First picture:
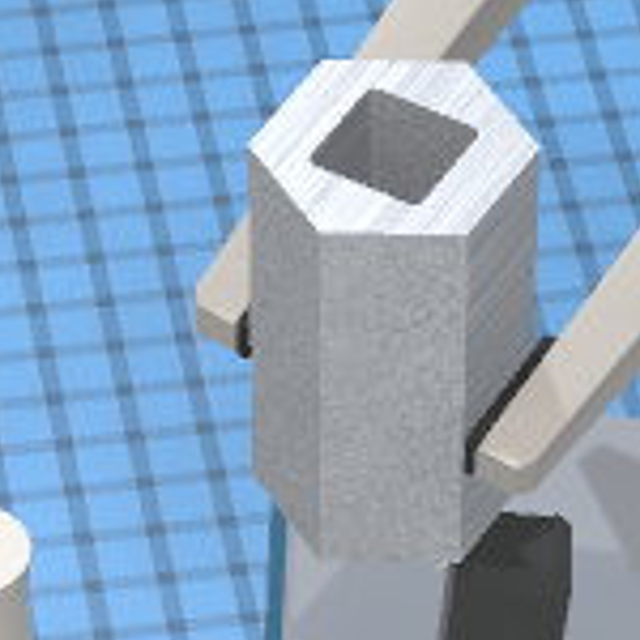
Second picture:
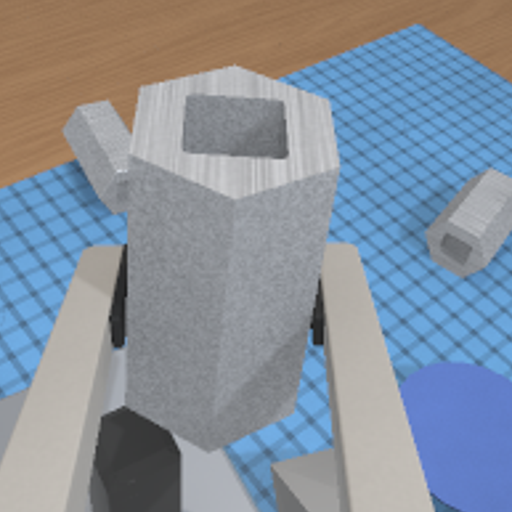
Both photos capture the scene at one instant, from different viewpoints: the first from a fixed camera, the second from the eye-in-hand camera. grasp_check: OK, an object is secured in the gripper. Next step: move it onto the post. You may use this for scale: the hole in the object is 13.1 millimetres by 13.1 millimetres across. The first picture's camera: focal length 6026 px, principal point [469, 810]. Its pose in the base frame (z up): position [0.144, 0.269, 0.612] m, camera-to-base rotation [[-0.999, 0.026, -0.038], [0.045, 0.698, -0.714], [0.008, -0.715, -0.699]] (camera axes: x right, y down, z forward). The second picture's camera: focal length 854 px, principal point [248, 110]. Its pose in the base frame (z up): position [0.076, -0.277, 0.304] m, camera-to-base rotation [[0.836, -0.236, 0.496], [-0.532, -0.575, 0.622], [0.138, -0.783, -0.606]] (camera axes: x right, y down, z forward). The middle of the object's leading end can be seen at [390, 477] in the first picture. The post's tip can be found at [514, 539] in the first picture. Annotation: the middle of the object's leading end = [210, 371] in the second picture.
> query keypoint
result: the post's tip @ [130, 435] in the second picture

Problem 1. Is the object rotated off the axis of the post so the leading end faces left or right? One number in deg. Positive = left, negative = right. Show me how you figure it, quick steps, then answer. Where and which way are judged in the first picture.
Leading end at [390, 477]
30 mm back along its center line: [392, 273]
If it were straight, that would be at [419, 258]
The difference has a component of 24.0 px left
At about 9.74 px/mm, that's 24.0 / 9.74 = 2.5 mm
Its tail end leans asin(2.5 / 30) = 5° that way, so its leading end points right
So: -5
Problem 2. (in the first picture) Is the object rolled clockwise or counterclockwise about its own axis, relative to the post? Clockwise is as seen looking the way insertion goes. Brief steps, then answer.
Across its leading end, its midline runs from [287, 433] to [494, 521]
Matched to the post, that would run from [271, 474] to [509, 479]
So it's rolled about 29° clockwise
So: clockwise
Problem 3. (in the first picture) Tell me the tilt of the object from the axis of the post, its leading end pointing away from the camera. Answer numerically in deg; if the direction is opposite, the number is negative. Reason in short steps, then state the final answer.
If it were straight, the object would be seen about 49° from end-on
It's seen about 44° from end-on
Its tail end leans 49 - 44 = 5° towards the camera, so its leading end points away from the camera
So: 5
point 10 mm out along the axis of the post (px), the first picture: [525, 470]
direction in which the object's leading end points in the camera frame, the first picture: [-0.02, 0.66, 0.75]
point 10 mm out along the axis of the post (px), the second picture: [127, 401]
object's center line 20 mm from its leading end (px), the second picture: [219, 280]
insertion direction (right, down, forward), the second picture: [-0.05, 0.76, 0.65]
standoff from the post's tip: 7.5 mm
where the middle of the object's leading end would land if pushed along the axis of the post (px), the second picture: [209, 397]
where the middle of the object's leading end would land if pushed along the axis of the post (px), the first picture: [383, 529]
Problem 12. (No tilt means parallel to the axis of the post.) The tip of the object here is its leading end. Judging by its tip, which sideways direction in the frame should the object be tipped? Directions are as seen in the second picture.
Right
